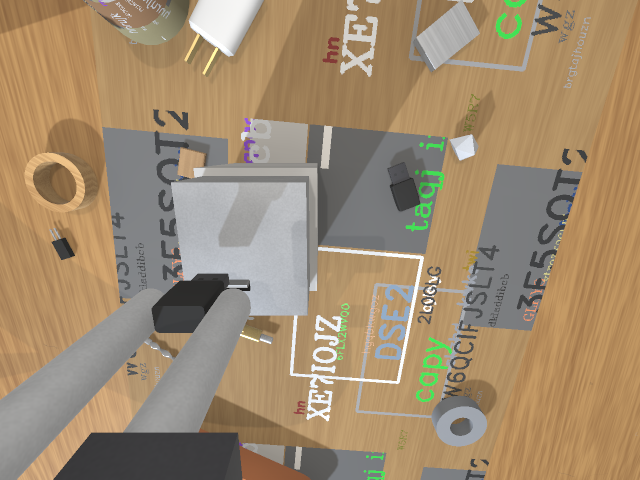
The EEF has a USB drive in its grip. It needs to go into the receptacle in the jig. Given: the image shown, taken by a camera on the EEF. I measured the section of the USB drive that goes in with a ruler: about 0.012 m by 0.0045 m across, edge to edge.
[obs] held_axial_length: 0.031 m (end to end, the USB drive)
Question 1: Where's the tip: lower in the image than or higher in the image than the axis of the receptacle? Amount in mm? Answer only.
Higher, 6.0 mm
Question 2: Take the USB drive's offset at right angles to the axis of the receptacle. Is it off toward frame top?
Yes
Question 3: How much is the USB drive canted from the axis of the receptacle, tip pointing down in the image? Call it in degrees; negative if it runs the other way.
0
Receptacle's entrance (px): (235, 285)
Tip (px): (213, 278)
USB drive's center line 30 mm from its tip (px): (181, 317)
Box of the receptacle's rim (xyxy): [219, 279, 250, 290]
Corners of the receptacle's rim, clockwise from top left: (219, 279), (249, 279), (250, 290), (220, 290)
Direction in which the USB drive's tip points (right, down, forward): [0.00, -0.29, 0.96]
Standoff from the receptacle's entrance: 7.5 mm
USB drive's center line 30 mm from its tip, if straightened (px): (181, 317)
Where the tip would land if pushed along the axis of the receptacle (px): (219, 271)
